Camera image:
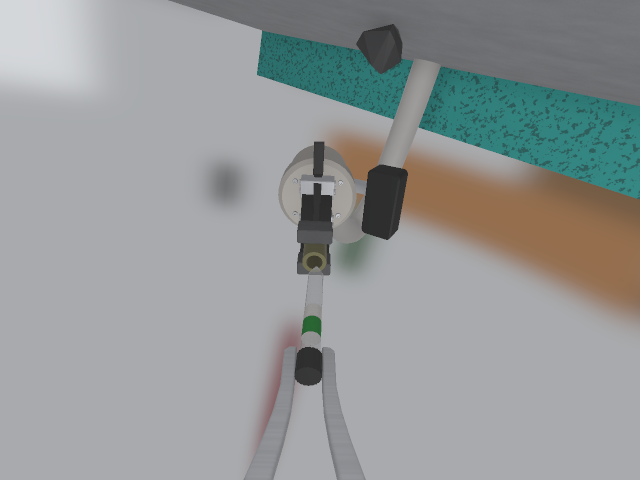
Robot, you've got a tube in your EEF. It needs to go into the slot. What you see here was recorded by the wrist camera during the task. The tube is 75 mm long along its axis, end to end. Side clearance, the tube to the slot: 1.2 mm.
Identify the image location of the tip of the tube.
[316, 268]
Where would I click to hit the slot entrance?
[314, 262]
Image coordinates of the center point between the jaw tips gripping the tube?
[309, 349]
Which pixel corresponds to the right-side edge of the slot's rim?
[322, 262]
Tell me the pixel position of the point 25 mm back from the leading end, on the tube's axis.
[314, 294]
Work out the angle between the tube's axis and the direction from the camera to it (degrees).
34
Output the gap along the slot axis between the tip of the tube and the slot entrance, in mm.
24.7
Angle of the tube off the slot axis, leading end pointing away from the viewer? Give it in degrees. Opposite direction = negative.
1
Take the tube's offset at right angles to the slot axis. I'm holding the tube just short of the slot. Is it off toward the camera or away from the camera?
It's off toward the camera.
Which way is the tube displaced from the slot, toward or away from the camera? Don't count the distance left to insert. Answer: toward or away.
toward
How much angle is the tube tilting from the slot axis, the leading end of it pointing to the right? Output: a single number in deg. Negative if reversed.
1
